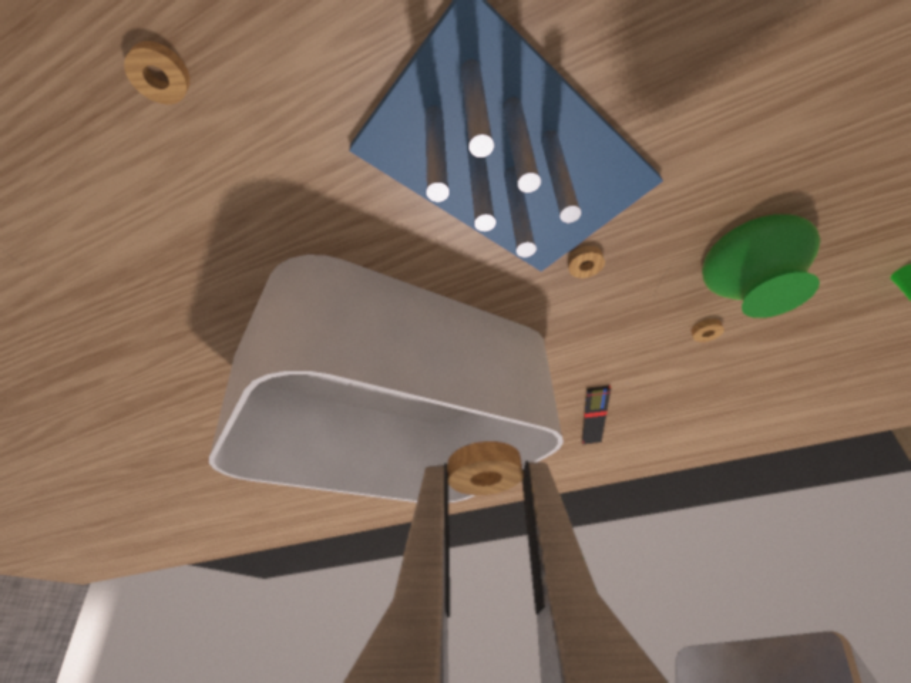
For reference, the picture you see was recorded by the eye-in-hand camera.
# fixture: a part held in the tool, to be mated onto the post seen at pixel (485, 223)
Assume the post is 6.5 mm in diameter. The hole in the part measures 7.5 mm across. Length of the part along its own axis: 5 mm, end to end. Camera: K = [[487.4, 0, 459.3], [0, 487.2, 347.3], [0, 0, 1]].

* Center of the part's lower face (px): [483, 459]
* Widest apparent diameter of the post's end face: 20 px
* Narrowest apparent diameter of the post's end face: 15 px
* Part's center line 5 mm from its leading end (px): [486, 478]
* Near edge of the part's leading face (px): [480, 441]
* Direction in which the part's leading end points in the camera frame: [-0.08, -0.75, 0.65]
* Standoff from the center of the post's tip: 79 mm
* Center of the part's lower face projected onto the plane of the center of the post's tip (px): [463, 231]
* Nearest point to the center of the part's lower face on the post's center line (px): [514, 452]
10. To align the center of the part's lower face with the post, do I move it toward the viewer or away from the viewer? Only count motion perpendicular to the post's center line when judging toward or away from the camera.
Toward
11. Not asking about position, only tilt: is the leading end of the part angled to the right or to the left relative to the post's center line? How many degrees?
2° left
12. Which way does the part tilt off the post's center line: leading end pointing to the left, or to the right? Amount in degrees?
2° left
